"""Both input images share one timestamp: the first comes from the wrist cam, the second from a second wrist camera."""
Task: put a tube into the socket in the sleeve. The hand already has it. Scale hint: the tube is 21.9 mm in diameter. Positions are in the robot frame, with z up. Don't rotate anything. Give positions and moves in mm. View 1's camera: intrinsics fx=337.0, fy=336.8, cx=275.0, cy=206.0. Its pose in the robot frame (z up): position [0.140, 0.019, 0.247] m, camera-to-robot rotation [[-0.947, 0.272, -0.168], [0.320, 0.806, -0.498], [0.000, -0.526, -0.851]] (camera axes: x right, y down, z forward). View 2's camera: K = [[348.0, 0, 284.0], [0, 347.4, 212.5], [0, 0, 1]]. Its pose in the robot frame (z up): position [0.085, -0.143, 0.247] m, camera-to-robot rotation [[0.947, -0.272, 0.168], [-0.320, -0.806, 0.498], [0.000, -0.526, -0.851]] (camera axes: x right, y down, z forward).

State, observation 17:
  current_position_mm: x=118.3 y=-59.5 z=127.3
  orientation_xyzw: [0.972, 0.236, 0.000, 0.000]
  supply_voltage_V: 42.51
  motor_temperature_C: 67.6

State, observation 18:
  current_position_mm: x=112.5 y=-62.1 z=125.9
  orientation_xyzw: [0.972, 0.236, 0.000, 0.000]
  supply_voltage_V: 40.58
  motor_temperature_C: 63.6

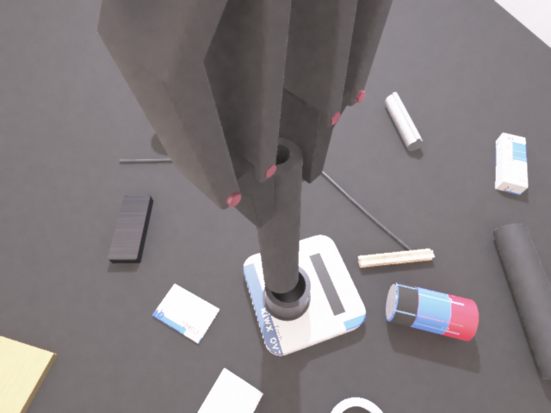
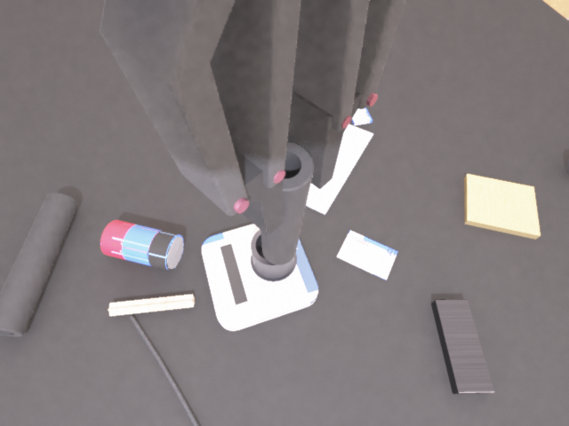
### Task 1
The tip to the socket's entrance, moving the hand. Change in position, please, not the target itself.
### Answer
x=-2.8 y=5.2 z=-2.9

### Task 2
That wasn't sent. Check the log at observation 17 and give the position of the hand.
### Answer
x=118.3 y=-59.5 z=127.3
